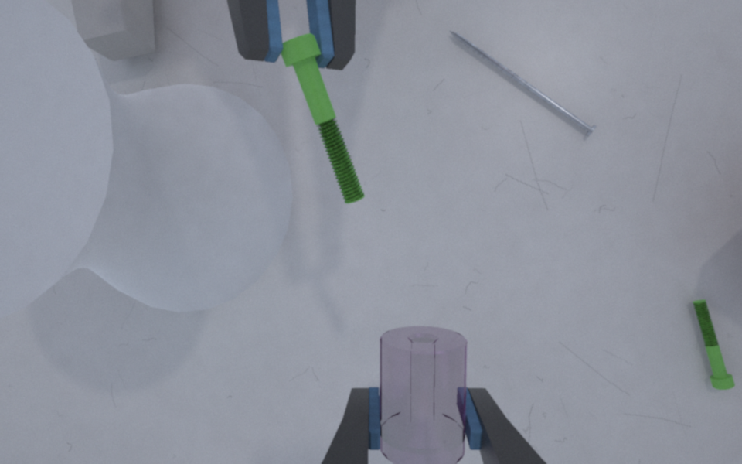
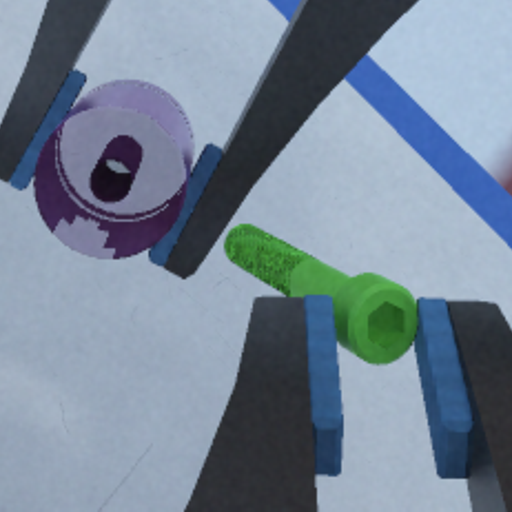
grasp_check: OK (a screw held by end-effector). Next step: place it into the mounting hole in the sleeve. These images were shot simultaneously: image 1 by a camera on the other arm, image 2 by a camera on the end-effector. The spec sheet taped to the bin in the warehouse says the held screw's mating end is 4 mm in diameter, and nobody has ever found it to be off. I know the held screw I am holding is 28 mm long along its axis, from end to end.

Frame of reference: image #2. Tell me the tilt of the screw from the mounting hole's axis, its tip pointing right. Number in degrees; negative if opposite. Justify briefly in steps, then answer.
Tip at (242, 243)
20 mm back along its center line: (336, 296)
If it were straight, that would be at (241, 306)
The difference has a component of 95.9 px right
At about 12.4 px/mm, that's 95.9 / 12.4 = 7.7 mm
Its back end leans asin(7.7 / 20) = 23° that way, so its tip points left
Final answer: -23
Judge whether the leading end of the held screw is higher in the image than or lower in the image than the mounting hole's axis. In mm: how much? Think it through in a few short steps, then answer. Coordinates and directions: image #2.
Tip at (242, 243), mounting hole at (109, 183)
Gap along the axis ≈ 27.8 mm
Pushed straight in, it lands at (243, 182)
Its miss has a component of 0.5 px up in the image
Scale that way ≈ 8.84 px/mm
Offset = 0.5 / 8.84 = 0.1 mm
Final answer: higher, 0.1 mm
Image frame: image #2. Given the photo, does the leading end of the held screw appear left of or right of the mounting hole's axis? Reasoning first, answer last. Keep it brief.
Tip at (242, 243), mounting hole at (109, 183)
Gap along the axis ≈ 27.8 mm
Pushed straight in, it lands at (243, 182)
Its miss has a component of 133.9 px right
Scale that way ≈ 8.8 px/mm
Offset = 133.9 / 8.8 = 15.2 mm
Final answer: right
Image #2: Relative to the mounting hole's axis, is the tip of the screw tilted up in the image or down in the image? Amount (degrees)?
down, 1 degree
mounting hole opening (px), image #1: (423, 337)
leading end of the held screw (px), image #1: (355, 199)
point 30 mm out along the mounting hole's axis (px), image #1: (424, 187)
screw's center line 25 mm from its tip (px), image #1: (303, 60)
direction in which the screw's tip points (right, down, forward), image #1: [0.33, 0.90, 0.29]
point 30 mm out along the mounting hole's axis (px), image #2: (77, 251)
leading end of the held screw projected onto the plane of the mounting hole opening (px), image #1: (355, 349)
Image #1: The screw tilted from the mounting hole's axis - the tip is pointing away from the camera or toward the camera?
away
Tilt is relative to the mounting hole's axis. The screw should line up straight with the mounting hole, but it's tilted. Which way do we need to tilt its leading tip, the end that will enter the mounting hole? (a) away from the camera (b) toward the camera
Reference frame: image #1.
b
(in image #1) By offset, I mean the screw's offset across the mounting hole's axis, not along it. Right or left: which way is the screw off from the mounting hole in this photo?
It's off to the left.
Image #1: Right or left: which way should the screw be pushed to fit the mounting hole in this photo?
It should be pushed to the right.
